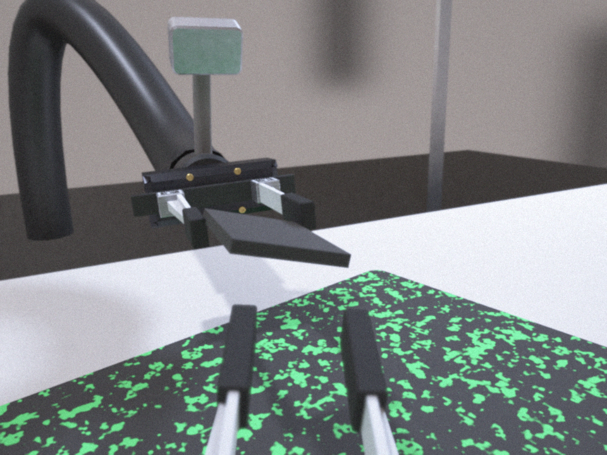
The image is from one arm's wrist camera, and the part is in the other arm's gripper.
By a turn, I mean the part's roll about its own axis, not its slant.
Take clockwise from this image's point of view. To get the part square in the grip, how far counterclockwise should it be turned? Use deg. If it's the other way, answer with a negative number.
18
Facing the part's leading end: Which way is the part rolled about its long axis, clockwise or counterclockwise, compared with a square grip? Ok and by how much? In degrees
clockwise, 18°
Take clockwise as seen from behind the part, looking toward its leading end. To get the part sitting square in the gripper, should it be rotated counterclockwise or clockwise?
clockwise
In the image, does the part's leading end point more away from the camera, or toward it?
toward
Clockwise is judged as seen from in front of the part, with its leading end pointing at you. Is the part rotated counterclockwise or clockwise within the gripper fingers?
clockwise
